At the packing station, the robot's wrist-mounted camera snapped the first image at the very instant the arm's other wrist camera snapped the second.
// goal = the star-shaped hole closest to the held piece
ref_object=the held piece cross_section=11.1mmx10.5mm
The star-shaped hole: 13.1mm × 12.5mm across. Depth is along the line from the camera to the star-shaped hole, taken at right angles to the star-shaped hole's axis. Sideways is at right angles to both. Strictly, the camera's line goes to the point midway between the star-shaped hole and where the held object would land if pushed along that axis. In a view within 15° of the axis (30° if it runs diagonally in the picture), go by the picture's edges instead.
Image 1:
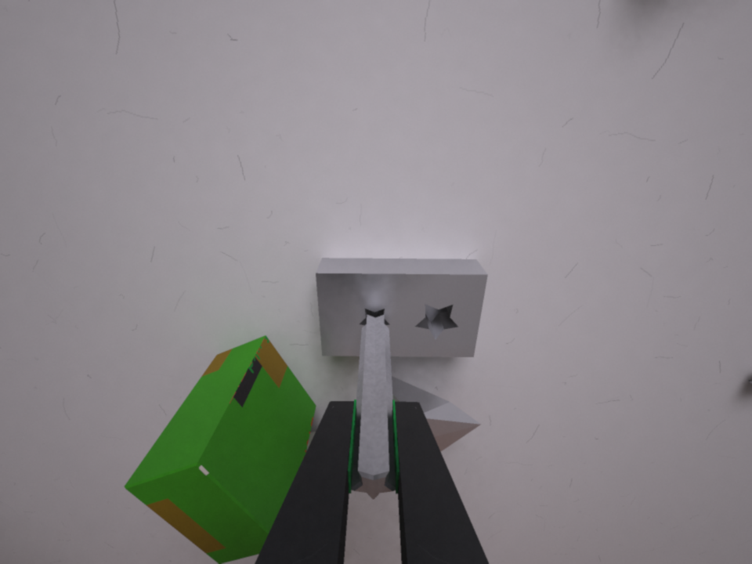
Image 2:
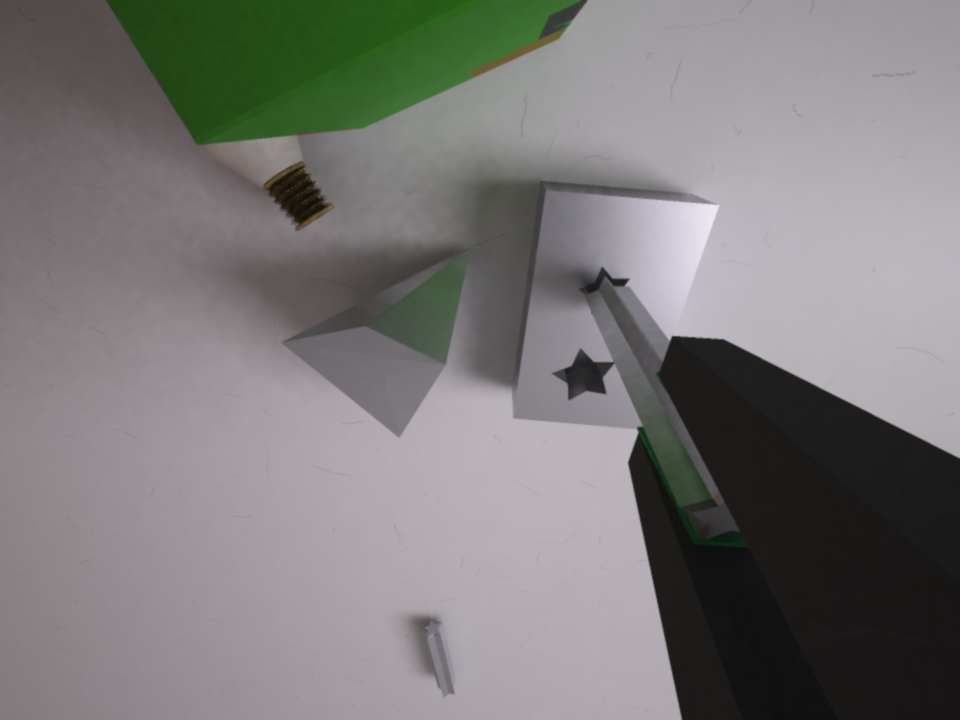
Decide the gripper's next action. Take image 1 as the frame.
It's lined up and straight, so guide it straight in.
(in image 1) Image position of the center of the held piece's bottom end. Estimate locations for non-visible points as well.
[375, 323]
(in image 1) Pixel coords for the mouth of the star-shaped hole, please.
[374, 320]
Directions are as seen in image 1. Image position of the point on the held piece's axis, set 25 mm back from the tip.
[374, 364]
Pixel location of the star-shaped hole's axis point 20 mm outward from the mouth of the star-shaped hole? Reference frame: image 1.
[374, 350]
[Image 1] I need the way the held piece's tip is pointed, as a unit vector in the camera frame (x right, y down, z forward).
[0.01, -0.43, 0.90]
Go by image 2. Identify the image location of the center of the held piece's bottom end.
[606, 296]
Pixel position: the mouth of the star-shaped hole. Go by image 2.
[604, 291]
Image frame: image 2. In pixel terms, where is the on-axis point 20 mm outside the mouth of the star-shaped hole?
[624, 325]
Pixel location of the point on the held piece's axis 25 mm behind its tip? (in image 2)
[633, 343]
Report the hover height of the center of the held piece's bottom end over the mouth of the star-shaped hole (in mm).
2.6 mm
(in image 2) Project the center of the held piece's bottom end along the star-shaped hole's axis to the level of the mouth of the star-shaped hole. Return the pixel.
[604, 292]
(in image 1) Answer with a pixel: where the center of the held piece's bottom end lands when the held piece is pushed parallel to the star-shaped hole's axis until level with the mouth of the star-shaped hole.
[375, 320]
